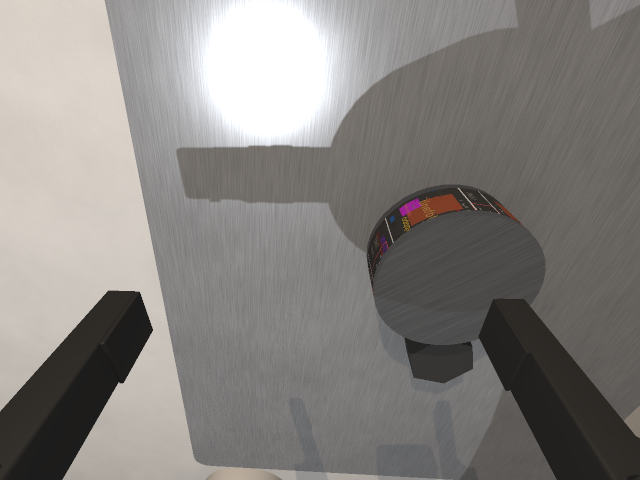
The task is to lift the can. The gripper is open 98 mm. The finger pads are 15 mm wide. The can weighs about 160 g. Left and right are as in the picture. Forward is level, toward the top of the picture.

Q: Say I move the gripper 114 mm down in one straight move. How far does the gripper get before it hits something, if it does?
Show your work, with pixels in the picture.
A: Path of the gripper's tip: [316, 314] to [319, 171]
Height above the table: 97 mm to -17 mm
After 62 mm, a finger hits the can at [428, 225].
Answer: About 62 mm
